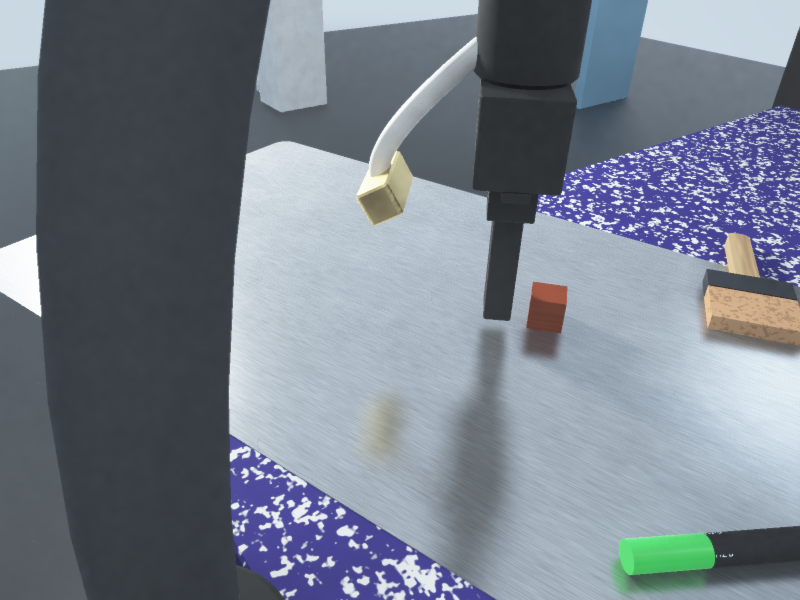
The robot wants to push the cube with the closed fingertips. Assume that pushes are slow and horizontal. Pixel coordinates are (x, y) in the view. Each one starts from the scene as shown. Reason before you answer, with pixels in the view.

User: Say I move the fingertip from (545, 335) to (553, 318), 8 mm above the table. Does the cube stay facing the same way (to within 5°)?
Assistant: Center of mass: (546, 307)
Looking along the push, its line passes 7 mm right of the center of mass.
Pushing on the right turns it counterclockwise.
Answer: No

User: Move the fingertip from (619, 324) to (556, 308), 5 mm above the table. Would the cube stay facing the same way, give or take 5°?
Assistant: Center of mass: (546, 307)
Looking along the push, its line passes 14 mm right of the center of mass.
Pushing on the right turns it counterclockwise.
Answer: No
